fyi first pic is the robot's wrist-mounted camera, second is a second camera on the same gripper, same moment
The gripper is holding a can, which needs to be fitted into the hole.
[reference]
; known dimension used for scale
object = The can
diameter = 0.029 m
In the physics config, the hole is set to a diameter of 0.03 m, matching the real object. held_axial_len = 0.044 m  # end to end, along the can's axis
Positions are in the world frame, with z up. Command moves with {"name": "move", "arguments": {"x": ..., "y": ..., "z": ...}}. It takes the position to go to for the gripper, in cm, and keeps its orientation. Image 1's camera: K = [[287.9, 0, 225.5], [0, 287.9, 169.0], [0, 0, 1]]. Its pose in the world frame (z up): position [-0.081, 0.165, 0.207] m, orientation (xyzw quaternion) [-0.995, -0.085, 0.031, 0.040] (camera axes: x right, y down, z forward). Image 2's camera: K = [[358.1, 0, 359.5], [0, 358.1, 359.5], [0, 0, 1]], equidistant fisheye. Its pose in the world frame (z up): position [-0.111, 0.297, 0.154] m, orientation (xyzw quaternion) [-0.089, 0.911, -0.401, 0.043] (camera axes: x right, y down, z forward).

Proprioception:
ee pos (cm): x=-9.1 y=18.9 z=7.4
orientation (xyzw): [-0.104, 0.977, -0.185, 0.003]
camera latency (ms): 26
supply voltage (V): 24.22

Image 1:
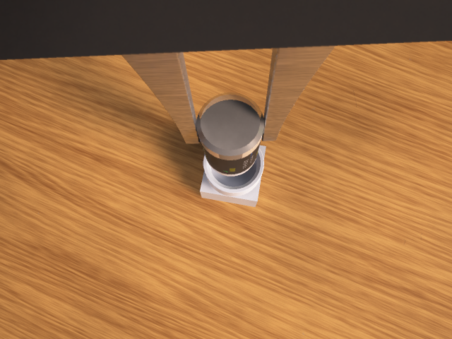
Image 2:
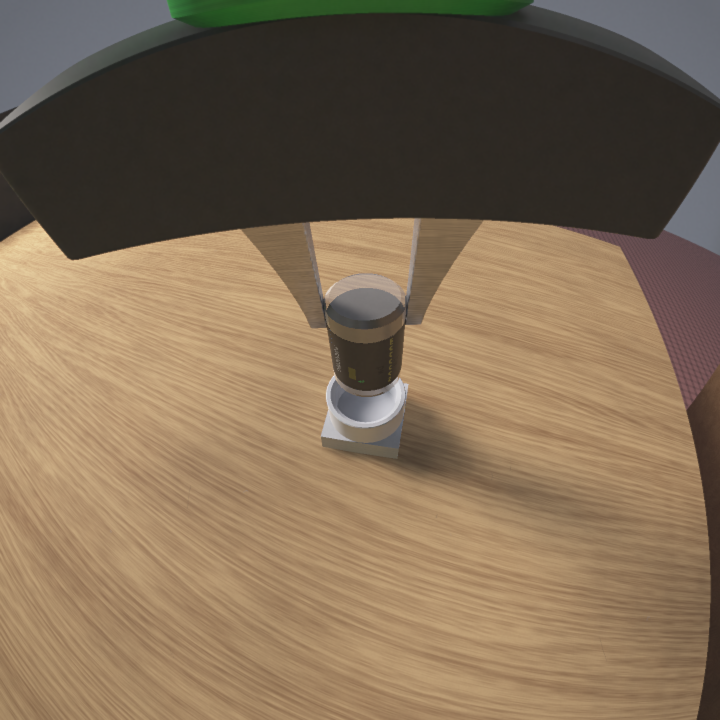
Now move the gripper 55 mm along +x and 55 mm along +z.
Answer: {"name": "move", "arguments": {"x": -3.6, "y": 18.9, "z": 12.9}}
